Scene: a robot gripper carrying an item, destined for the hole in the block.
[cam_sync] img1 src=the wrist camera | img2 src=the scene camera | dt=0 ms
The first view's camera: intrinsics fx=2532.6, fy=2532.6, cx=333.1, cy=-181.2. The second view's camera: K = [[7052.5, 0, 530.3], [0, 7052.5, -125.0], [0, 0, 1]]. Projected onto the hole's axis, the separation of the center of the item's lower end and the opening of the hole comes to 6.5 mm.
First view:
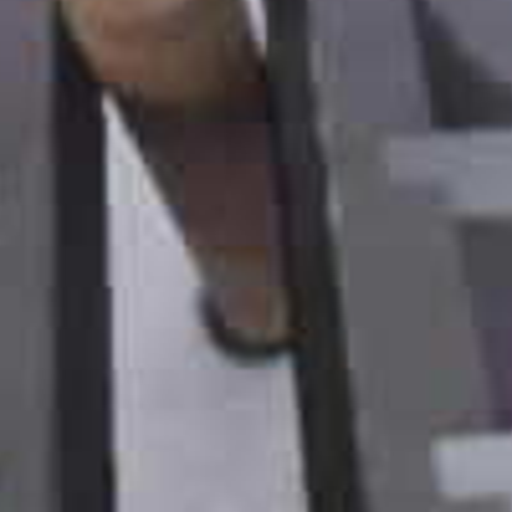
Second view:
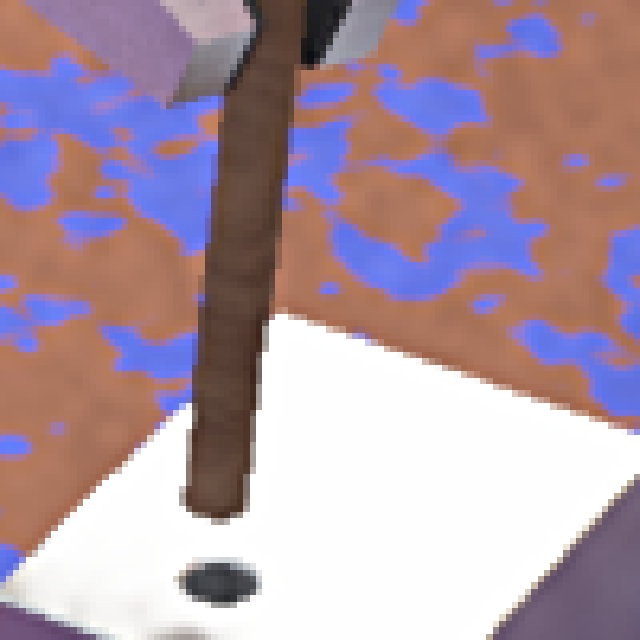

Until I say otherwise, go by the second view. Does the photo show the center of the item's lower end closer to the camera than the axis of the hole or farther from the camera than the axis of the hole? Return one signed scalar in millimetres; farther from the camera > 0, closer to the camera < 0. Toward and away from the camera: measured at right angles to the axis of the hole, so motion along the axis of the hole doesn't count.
0.3

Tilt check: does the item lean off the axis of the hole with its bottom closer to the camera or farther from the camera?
closer

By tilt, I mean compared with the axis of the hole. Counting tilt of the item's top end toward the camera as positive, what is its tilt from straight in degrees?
-4°

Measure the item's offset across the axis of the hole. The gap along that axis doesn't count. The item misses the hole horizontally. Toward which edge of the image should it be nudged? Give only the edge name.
right

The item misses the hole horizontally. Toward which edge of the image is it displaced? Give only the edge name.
left
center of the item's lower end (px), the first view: [266, 286]
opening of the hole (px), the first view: [256, 303]
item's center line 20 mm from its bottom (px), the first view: [234, 201]
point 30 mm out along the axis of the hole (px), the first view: [261, 142]
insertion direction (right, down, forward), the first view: [-0.04, 0.39, 0.92]
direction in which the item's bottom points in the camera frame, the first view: [0.04, 0.35, 0.94]
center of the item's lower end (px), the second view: [214, 505]
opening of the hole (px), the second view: [220, 580]
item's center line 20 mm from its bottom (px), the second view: [240, 267]
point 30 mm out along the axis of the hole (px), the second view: [237, 238]
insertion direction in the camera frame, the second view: [-0.06, 0.87, 0.50]
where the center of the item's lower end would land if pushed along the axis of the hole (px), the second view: [211, 577]
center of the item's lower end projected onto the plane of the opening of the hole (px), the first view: [265, 314]

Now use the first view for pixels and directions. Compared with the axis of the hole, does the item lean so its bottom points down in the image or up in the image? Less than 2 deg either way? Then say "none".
up

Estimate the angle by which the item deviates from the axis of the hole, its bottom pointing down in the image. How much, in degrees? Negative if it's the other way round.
-3
